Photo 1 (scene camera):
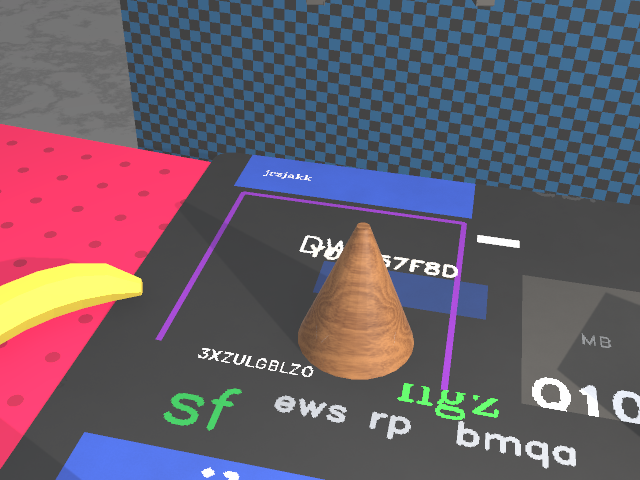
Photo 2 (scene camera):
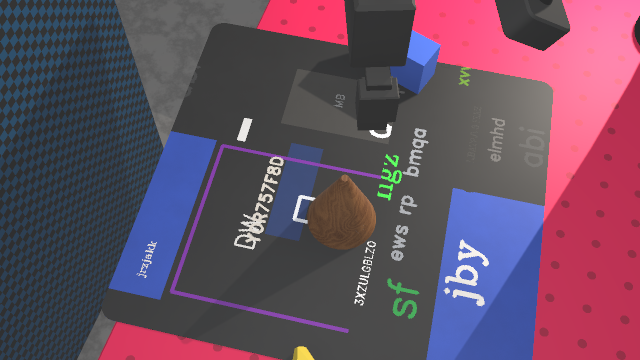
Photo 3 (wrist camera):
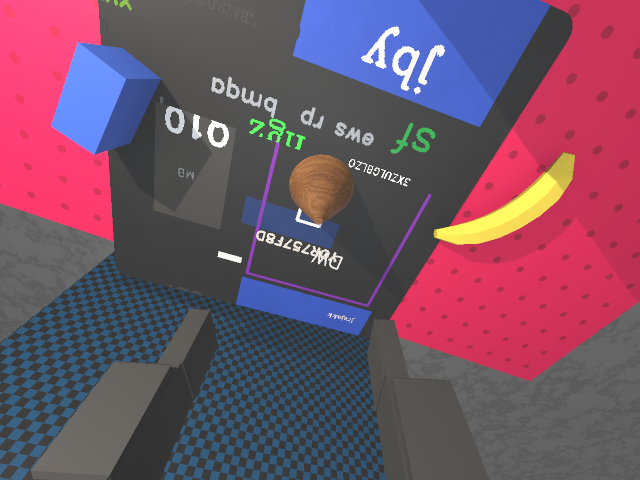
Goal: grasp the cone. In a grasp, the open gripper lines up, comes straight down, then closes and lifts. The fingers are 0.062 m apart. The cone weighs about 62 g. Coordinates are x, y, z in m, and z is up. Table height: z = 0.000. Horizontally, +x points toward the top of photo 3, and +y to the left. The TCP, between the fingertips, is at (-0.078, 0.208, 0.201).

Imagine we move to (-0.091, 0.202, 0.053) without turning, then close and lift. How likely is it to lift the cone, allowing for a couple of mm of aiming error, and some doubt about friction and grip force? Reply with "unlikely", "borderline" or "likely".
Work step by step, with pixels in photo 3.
Open fingertips: (284, 207) and (355, 211)
Their height above the table: 0.053 m
Way in: clear.
The fingers overlap it by 0.025 m from their tips.
Width at the pads: 0.025 m
Once gripped, the pads press on it about 20° from head-on.
Weight: about 62 g
Center of mass: (320, 195), 0.001 m horizontally from the middle of where it's gripped
The pads can hold that.
Answer: likely

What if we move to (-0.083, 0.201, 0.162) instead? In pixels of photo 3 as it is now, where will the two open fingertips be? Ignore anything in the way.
(256, 277) and (374, 283)

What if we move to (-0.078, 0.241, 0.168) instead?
(174, 274) and (297, 281)

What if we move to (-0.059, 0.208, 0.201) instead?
(204, 291) and (375, 301)

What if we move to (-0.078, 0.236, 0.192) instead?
(157, 309) and (301, 318)
